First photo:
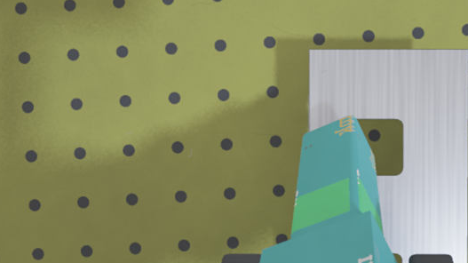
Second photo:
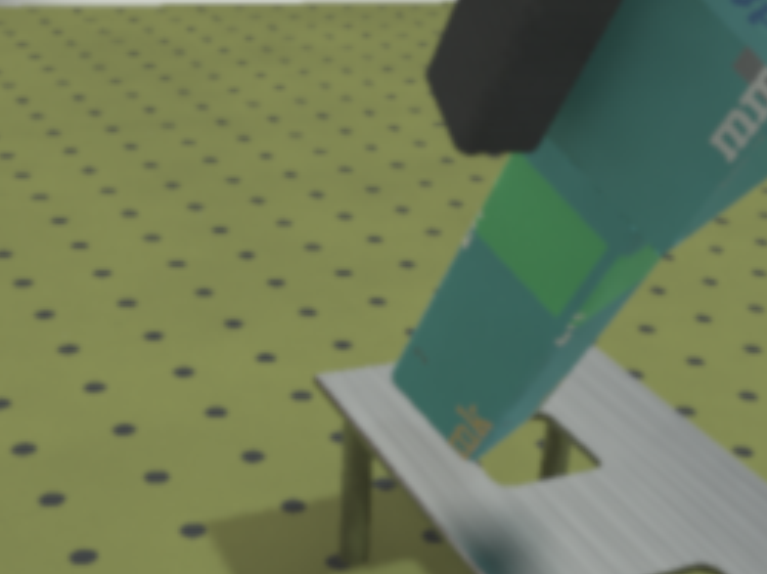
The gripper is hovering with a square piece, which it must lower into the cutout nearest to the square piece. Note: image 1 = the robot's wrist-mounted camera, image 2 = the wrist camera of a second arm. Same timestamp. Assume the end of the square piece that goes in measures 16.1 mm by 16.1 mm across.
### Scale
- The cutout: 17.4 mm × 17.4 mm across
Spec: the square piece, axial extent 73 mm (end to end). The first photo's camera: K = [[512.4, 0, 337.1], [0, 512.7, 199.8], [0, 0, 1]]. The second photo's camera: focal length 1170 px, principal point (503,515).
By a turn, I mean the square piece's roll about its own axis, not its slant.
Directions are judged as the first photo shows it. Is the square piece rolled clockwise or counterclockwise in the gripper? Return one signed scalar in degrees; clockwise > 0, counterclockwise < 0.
-24

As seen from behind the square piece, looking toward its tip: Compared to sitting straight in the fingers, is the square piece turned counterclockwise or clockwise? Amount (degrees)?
Counterclockwise, 24°

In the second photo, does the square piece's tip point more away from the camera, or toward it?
Away

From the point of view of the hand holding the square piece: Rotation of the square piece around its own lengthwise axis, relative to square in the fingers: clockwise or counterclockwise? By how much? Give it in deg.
Counterclockwise, 24°
